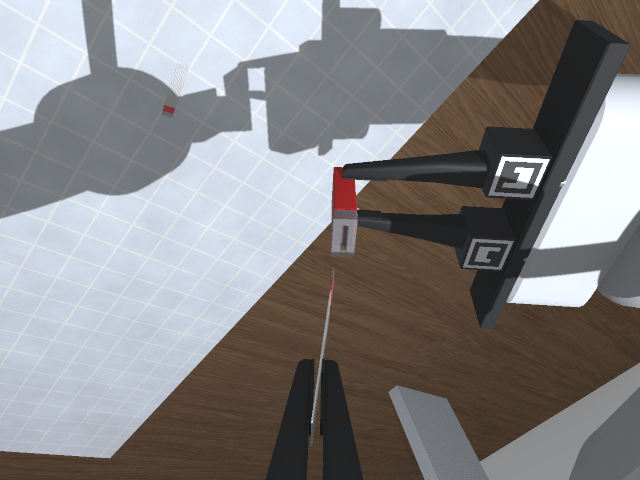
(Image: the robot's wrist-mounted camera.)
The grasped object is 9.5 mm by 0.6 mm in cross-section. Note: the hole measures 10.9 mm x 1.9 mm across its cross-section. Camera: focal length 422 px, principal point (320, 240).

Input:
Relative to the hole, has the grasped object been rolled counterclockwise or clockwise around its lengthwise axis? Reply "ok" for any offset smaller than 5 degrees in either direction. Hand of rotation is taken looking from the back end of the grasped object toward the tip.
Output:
ok
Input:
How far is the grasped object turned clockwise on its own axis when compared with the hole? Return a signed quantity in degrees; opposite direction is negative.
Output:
-0.6
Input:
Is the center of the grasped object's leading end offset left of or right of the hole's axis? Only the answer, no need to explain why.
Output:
left
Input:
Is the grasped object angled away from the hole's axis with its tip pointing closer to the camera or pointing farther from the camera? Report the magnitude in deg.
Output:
farther, 7.4 degrees
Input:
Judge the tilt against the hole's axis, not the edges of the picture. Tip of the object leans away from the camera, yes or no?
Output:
Yes
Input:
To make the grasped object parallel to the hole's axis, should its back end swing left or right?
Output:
right
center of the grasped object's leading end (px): (332, 280)
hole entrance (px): (344, 238)
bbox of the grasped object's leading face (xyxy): [331, 268, 334, 292]
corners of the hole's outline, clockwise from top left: (342, 226), (348, 226), (345, 251), (340, 250)
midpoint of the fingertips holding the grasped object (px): (318, 364)
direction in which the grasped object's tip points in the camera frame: [0.11, -0.55, 0.82]
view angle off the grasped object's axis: 39.6 degrees
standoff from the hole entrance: 18.5 mm
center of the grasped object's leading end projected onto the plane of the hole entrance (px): (332, 240)
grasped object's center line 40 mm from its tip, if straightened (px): (332, 408)
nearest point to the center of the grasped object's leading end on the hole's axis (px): (345, 279)
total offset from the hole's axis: 3.7 mm
